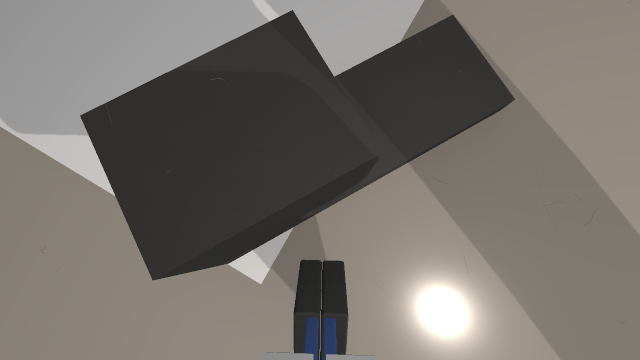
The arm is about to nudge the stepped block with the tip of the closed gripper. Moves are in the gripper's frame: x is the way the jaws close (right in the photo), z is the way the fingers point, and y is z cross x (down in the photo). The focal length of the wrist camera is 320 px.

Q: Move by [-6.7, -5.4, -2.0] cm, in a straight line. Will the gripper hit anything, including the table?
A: Yes
